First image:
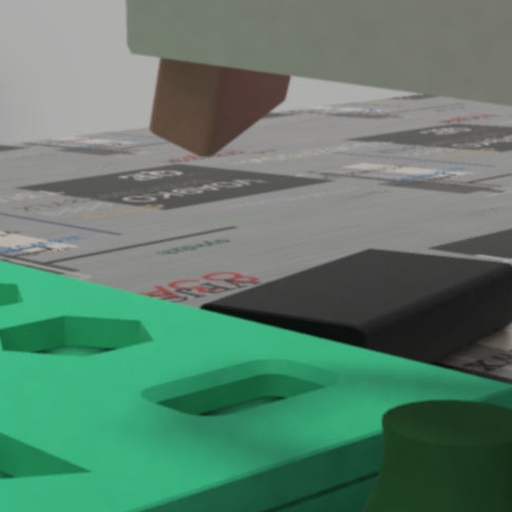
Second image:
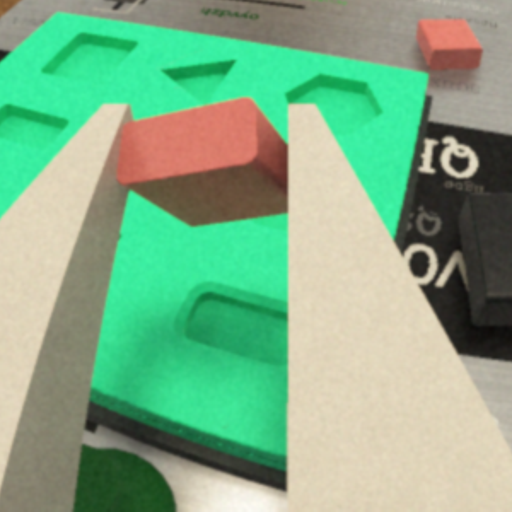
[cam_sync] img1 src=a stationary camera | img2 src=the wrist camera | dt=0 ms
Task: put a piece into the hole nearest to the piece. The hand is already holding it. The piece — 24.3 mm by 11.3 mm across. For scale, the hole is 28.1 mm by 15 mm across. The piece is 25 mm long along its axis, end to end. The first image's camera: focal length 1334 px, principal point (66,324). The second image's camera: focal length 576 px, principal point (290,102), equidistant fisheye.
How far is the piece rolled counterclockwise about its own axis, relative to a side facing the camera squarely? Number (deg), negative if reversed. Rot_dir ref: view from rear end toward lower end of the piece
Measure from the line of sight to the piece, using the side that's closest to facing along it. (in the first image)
-26

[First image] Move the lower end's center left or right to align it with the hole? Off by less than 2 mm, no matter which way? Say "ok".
right

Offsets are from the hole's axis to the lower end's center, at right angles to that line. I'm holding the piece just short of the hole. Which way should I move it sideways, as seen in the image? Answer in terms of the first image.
Right.

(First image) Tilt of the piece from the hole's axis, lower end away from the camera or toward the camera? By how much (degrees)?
away, 27°

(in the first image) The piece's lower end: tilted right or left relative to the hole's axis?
left

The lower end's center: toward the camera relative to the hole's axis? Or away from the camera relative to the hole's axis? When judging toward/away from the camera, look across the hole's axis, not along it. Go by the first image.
away

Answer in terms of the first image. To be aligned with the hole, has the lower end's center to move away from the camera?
no

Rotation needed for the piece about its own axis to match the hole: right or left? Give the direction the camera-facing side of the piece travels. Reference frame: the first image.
left

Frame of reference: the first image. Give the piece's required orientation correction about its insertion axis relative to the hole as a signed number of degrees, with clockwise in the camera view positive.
17°
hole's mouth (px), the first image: (242,385)
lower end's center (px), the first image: (218,113)
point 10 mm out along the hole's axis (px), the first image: (242,323)
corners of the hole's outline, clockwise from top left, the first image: (143,393), (272,359), (340,377), (208,415)
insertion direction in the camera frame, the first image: [0.04, 0.97, 0.24]
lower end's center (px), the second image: (242,192)
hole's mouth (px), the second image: (241,323)
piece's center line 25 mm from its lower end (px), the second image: (182,141)
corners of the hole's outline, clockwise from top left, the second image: (200,284), (306,313), (287,366), (176,332)
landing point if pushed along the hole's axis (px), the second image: (252,306)
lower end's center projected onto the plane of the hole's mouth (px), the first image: (221,377)
